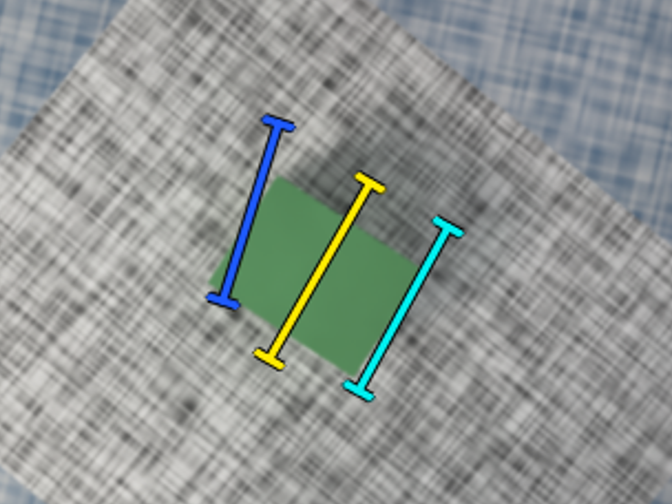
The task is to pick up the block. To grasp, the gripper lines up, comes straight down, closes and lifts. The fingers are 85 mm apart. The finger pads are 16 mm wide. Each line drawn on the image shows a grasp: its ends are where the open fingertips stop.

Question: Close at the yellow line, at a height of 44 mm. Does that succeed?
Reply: Yes.
